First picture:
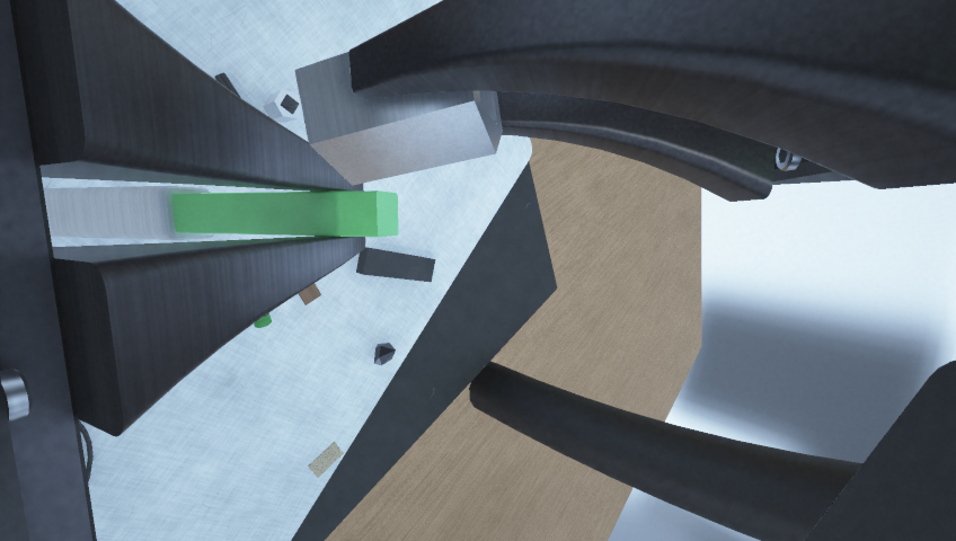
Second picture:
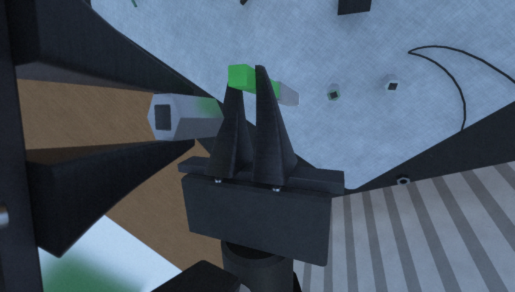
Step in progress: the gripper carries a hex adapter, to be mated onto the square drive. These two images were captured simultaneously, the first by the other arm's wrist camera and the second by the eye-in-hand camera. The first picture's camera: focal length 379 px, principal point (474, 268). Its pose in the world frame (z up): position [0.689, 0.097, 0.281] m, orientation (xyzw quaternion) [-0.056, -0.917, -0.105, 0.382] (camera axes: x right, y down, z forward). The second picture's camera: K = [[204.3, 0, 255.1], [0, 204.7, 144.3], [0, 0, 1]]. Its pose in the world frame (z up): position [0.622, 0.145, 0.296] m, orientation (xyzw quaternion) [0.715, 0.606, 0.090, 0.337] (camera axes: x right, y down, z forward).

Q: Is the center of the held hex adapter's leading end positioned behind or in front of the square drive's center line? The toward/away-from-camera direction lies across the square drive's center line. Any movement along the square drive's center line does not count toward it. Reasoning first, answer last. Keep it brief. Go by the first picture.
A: The first picture: leading end at (338, 122), square drive at (388, 214)
The second picture: leading end at (208, 117), square drive at (237, 75)
Let g be the gap along the axis, d the offset away from the first picture's camera, and s the offset downward in the first picture
s ≈ -16.6 mm
In the first picture it looks -7.4 mm out along the axis: 0.88 g + 0.46 d + 0.05 s = -7.4
In the second picture it looks 23.4 mm across the axis (down is positive): -0.87 d - 0.5 s = 23.4
Solving: g = 1.6 mm, d = -17.4 mm
=> In front
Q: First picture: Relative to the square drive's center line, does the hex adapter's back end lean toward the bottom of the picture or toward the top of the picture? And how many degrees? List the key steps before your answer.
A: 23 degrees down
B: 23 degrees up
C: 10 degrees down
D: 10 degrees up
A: Leading end at (338, 122)
10 mm back along its center line: (394, 107)
If it were straight, that would be at (395, 118)
The difference has a component of 11.8 px toward the top of the picture
At about 6.96 px/mm, that's 11.8 / 6.96 = 1.7 mm
Its back end leans asin(1.7 / 10) = 10° that way, so its leading end points toward the bottom of the picture
=> D
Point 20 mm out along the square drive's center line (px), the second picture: (212, 64)
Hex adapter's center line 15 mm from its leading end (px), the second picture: (183, 117)
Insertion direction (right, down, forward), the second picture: [0.37, -0.12, 0.92]
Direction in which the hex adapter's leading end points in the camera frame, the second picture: [0.52, -0.11, 0.85]
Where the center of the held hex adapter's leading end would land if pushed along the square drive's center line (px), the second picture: (210, 117)
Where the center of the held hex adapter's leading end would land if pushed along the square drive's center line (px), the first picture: (329, 123)
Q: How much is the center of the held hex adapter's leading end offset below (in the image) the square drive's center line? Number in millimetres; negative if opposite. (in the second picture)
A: 21.5
